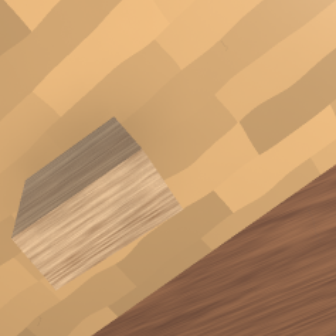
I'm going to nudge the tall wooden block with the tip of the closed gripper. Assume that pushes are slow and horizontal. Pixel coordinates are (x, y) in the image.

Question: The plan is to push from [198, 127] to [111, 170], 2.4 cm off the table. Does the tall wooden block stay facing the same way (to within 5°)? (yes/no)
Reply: yes
